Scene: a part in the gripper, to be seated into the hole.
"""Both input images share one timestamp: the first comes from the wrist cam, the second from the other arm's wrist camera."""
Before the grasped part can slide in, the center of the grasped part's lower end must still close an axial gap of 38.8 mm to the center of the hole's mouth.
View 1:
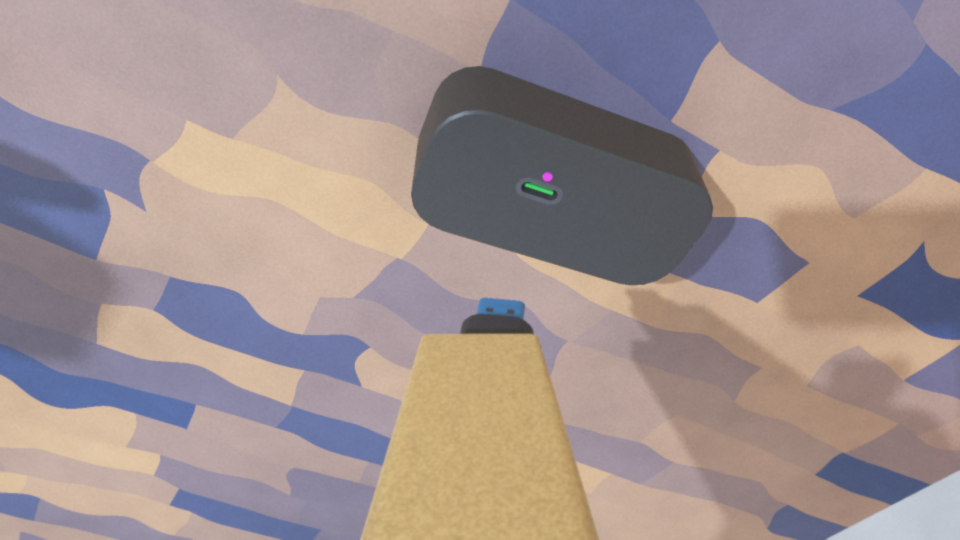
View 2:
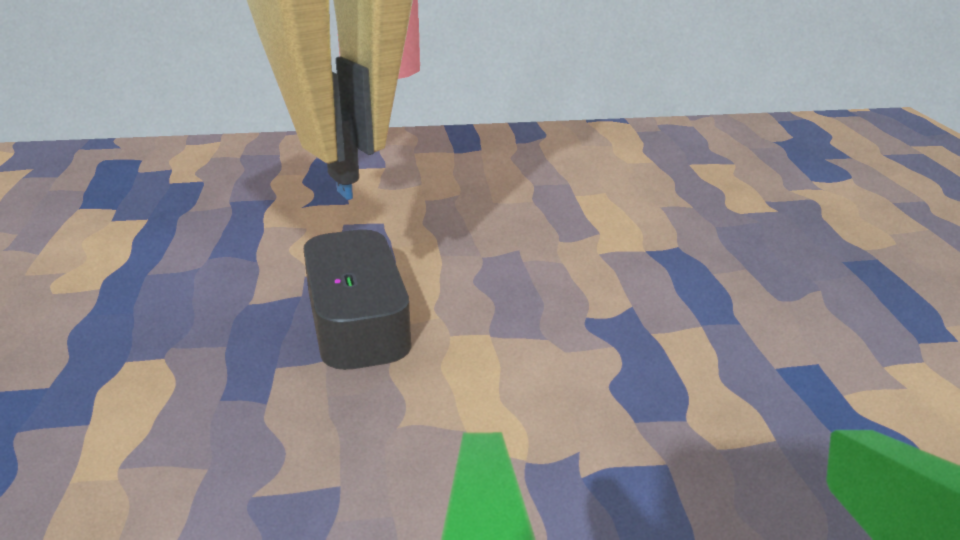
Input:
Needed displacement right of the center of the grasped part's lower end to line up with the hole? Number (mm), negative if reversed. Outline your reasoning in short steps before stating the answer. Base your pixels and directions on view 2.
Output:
Tip at (345, 194), hole at (349, 280)
Gap along the axis ≈ 38.8 mm
Pushed straight in, it lands at (353, 293)
Its miss has a component of 3.2 px right
Scale that way ≈ 2.78 px/mm
Offset = 3.2 / 2.78 = 1.2 mm
Final answer: -1.2

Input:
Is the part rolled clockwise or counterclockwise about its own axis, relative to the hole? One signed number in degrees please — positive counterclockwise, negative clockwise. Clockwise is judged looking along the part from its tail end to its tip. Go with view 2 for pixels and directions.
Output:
+21

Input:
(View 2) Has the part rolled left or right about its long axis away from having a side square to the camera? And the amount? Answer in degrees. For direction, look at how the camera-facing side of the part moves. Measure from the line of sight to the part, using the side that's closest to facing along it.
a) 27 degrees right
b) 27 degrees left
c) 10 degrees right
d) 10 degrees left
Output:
a

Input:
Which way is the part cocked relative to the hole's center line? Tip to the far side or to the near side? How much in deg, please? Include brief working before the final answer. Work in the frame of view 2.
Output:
If it were straight, the part would be seen about 66° from end-on
It's seen about 58° from end-on
Its tail end leans 66 - 58 = 8° to the near side, so its tip points to the far side
Final answer: far side, 8 degrees

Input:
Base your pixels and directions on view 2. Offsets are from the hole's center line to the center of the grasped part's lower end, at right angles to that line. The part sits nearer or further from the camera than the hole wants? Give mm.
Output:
Nearer, 9.9 mm.

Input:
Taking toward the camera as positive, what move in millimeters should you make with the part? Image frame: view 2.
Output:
-9.9 mm
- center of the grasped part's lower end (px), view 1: (501, 303)
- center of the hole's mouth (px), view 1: (539, 191)
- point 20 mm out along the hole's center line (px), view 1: (545, 249)
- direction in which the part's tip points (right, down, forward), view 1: [0.13, -0.63, 0.77]
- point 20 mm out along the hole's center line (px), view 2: (344, 231)
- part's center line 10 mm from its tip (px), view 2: (343, 168)
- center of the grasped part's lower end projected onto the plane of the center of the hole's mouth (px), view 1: (497, 178)

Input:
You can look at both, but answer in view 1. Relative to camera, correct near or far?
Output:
Far
